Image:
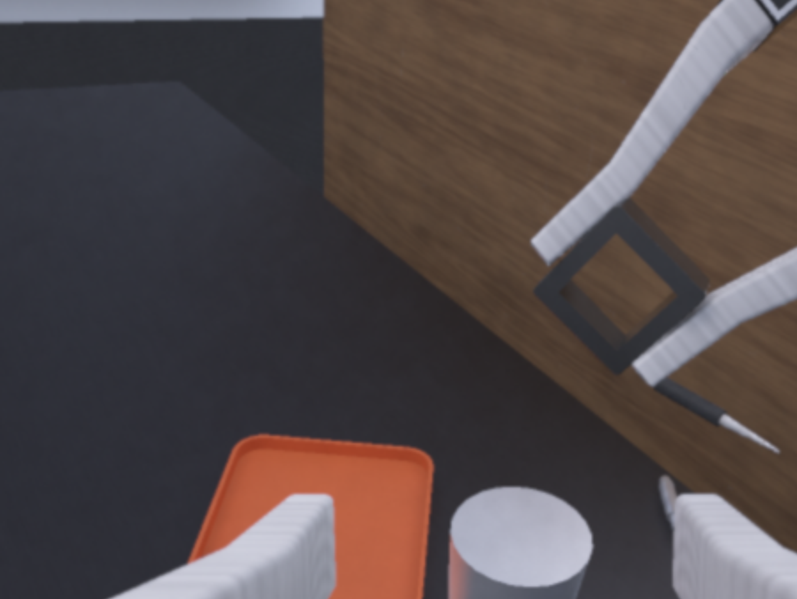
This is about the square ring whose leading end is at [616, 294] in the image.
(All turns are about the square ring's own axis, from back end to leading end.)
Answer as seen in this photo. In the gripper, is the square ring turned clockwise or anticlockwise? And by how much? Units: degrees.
5 deg anticlockwise
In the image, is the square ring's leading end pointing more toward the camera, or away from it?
toward
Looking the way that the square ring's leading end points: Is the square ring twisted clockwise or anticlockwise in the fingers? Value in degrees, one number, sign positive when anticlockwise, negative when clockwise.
-5
